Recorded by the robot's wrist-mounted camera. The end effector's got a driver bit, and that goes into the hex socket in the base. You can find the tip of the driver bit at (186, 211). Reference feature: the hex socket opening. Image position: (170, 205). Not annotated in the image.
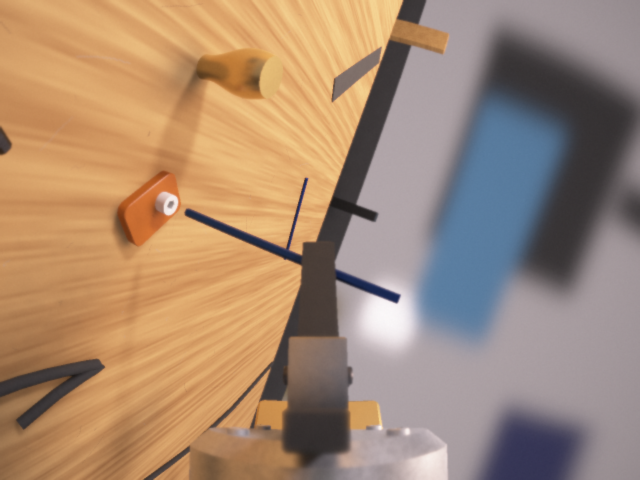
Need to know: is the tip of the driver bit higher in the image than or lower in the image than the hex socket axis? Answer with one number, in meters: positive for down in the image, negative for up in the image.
-0.0002

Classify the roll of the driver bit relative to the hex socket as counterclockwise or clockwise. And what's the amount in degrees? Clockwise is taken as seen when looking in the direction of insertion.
Hard to tell from this view: probably between 29 degrees clockwise and 17 degrees counterclockwise. I'd look again from closer, or from another side.

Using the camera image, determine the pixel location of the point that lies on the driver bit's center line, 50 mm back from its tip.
(308, 263)

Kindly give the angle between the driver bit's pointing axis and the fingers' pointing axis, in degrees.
66 degrees

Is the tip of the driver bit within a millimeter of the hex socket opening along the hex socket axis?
No

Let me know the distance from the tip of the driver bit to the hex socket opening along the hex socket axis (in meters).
0.0083 m

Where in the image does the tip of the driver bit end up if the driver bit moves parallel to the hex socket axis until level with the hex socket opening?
(171, 204)
